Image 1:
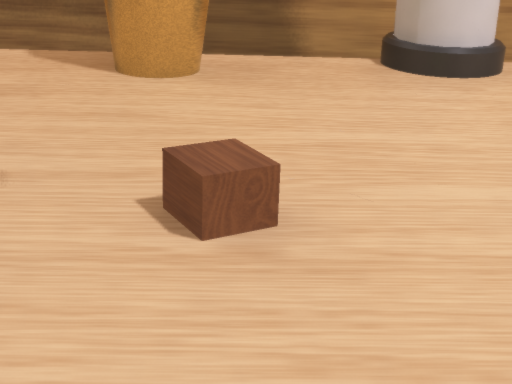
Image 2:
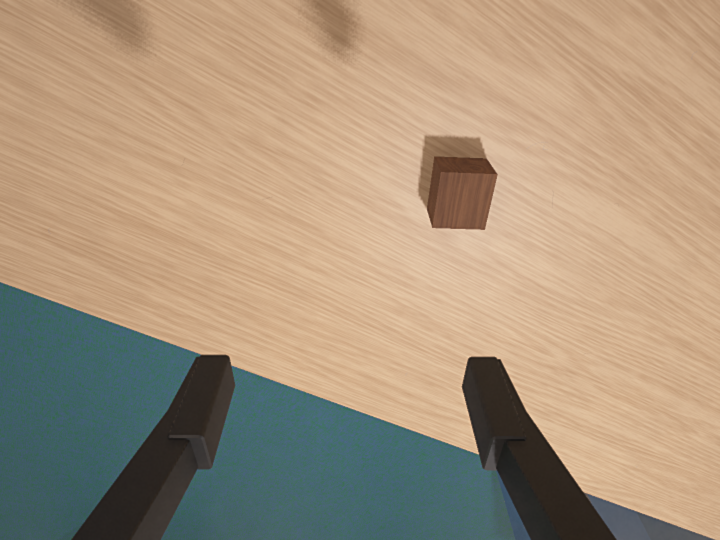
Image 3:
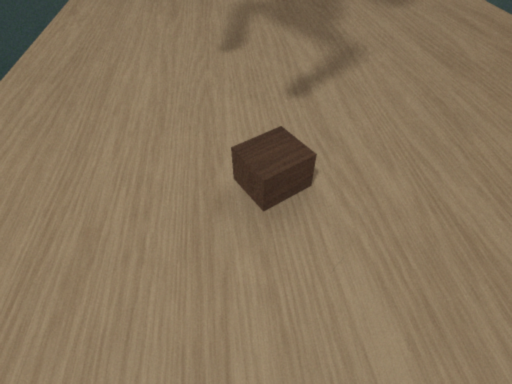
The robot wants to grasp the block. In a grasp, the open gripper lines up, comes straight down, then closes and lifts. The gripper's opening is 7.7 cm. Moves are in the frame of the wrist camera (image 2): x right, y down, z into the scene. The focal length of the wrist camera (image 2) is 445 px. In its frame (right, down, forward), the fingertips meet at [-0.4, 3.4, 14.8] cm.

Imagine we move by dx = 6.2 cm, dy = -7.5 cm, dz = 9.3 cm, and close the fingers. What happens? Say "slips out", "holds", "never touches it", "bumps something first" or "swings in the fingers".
never touches it

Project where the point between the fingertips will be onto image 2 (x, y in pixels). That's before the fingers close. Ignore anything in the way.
[467, 193]

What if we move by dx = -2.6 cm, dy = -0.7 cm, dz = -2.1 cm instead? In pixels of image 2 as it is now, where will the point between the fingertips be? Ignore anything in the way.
[257, 364]
